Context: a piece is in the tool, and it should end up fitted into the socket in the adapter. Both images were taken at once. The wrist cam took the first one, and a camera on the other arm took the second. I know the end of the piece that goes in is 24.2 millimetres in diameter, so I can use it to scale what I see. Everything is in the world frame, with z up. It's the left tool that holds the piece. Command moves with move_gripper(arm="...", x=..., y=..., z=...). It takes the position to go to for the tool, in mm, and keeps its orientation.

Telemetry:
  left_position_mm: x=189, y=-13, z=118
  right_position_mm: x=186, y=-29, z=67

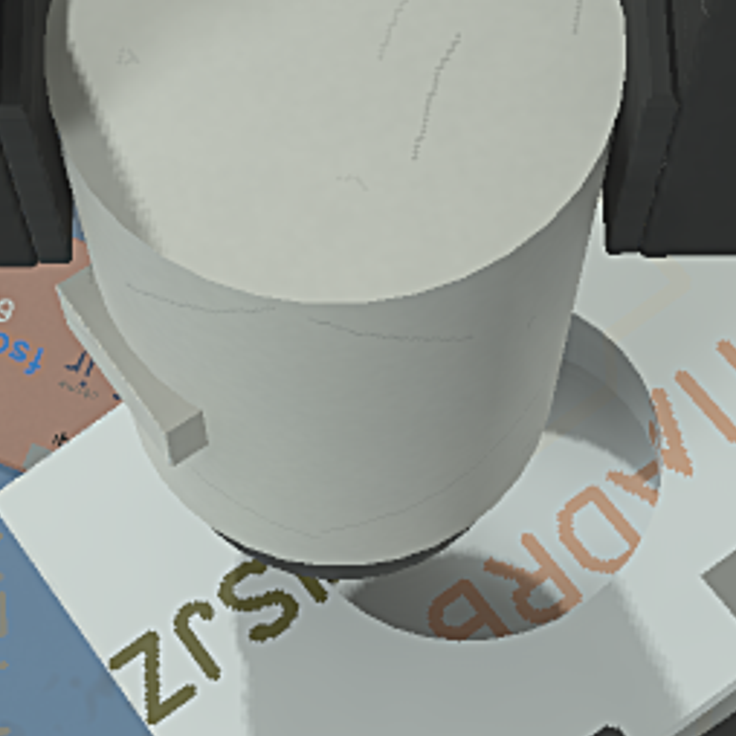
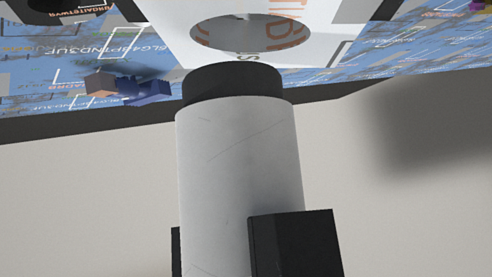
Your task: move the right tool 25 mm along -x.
move_gripper(arm="right", x=161, y=-29, z=67)
